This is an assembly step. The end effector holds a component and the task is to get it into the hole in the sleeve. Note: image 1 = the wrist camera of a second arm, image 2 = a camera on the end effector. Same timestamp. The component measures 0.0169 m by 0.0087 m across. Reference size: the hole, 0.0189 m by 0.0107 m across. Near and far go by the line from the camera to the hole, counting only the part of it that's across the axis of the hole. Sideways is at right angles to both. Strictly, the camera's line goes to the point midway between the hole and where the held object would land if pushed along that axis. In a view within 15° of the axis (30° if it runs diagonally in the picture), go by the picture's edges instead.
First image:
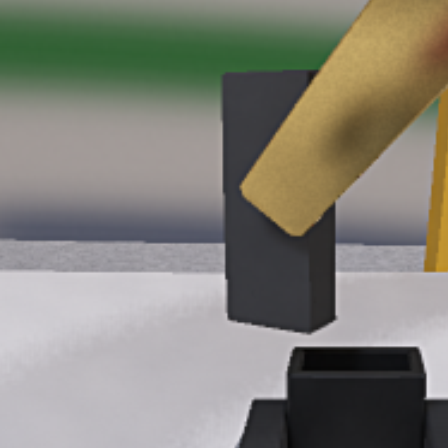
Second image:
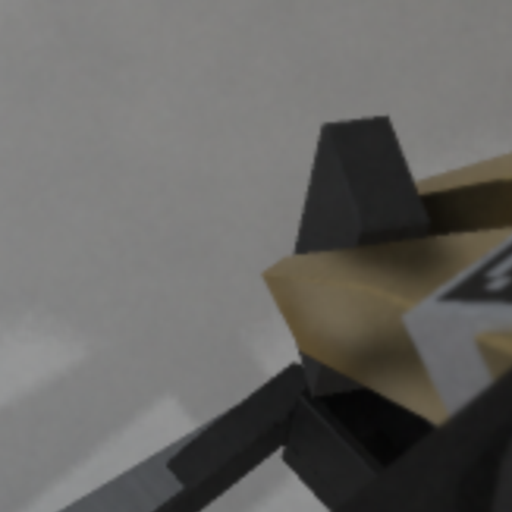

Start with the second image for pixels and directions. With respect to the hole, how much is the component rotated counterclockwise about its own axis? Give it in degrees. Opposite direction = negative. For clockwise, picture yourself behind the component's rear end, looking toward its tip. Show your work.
Across its tip, its midline runs from [299, 348] to [348, 340]
Matched to the hole, that would run from [305, 358] to [342, 331]
So it's rolled about 27° clockwise
So: -27
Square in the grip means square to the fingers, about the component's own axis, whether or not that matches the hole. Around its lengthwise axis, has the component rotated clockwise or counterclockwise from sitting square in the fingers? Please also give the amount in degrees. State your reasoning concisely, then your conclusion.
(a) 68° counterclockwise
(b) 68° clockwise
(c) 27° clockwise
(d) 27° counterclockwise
Across its tip, its midline runs from [299, 348] to [348, 340]
Square in the fingers, that would run from [305, 358] to [342, 331]
So it's rolled about 27° clockwise
So: c
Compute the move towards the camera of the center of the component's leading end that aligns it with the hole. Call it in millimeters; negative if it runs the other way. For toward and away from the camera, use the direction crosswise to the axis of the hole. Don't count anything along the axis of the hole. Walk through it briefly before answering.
The second image: tip at [324, 344], hole at [385, 419]
The first image: tip at [281, 322], hole at [356, 360]
Let g be the gap along the axis, d the offset away from the second image's camera, and s the offset to the right in the second image
s ≈ -12.5 mm
In the second image it looks 6.6 mm out along the axis: 0.48 g + 0.87 d + 0.06 s = 6.6
In the first image it looks 6.5 mm out along the axis: 0.94 g + 0.29 d + 0.16 s = 6.5
Solving: g = 7.8 mm, d = 4.2 mm
So: 4.2
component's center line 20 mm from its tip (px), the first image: [279, 207]
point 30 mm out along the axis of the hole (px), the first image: [356, 191]
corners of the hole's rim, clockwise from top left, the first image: [305, 350], [407, 350], [411, 370], [301, 370]
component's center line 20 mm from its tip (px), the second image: [345, 272]
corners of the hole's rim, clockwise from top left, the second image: [318, 395], [368, 357], [454, 444], [404, 485]
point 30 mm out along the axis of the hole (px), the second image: [428, 318]
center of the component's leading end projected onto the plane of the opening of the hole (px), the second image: [317, 369]
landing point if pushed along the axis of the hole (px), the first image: [282, 364]
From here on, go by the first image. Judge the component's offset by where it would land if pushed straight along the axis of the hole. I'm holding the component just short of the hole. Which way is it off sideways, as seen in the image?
Left.
